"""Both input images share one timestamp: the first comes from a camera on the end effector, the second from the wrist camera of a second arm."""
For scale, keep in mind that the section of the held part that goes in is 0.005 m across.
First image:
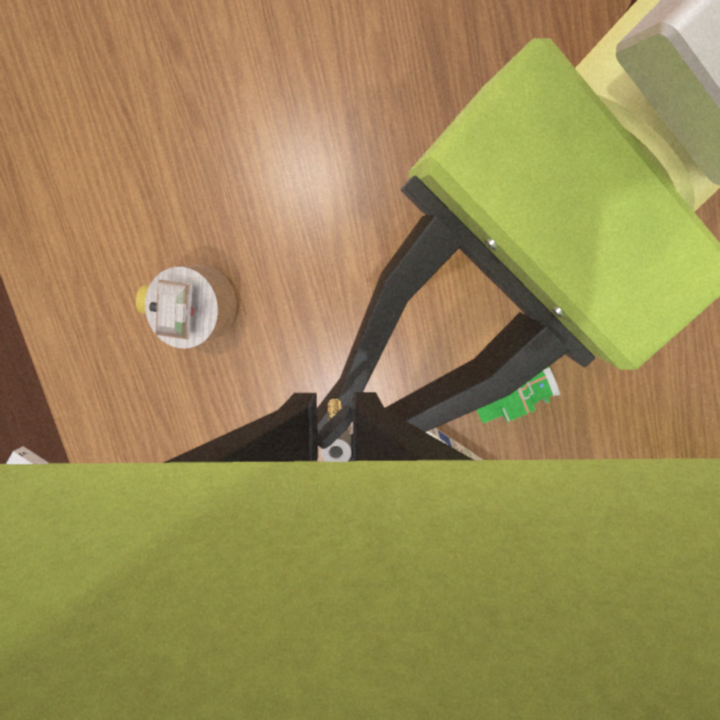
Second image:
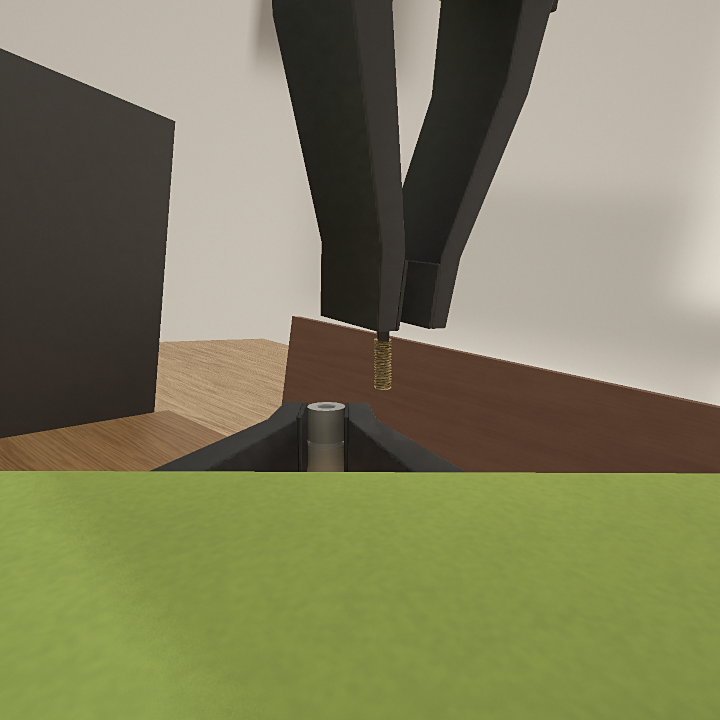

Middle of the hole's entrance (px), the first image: (336, 452)
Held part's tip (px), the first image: (334, 404)
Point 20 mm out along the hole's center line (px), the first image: (333, 480)
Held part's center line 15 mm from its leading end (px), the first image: (335, 421)
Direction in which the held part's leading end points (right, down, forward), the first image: [-0.06, -0.29, 0.96]
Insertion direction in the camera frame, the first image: [0.00, -0.32, 0.95]
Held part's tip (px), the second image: (382, 388)
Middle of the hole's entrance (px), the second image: (326, 406)
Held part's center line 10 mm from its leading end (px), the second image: (382, 353)
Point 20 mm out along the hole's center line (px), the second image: (326, 345)
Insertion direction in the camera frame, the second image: [-0.01, 0.99, 0.13]
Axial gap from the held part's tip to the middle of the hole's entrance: 9.9 mm
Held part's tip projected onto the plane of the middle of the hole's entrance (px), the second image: (382, 422)
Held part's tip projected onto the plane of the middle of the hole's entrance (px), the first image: (335, 394)
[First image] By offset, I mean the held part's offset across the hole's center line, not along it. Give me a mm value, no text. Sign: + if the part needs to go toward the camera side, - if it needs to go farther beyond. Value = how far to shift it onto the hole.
-25.8
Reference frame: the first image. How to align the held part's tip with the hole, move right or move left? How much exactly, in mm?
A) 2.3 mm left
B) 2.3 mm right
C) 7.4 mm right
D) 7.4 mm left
B
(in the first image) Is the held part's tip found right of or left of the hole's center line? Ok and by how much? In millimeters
Left, 2.3 mm
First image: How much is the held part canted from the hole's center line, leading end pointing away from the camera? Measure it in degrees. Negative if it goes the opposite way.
2
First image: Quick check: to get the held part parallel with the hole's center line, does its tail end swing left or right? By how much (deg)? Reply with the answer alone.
Left, 3°
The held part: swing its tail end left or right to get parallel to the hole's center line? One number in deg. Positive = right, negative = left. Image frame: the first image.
-3
